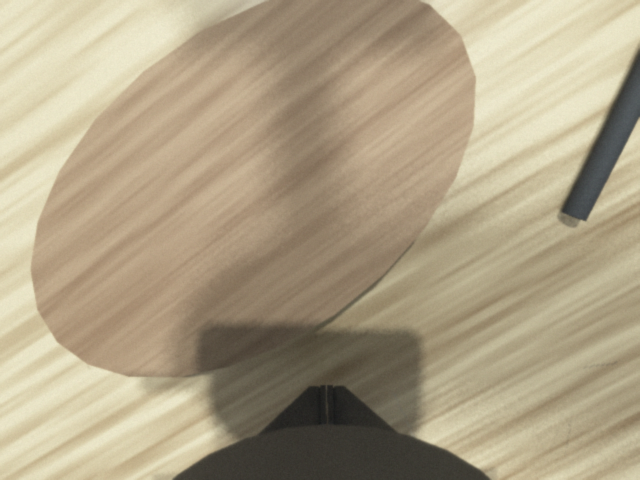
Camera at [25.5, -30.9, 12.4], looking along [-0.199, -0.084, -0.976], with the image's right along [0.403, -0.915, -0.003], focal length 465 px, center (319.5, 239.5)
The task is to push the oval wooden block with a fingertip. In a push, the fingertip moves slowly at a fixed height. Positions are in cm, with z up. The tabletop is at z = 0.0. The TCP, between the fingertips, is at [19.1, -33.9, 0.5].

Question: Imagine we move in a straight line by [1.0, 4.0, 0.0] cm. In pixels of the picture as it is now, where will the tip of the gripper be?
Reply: [205, 306]

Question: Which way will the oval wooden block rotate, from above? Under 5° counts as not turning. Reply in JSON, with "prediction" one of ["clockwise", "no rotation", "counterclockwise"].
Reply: {"prediction": "clockwise"}
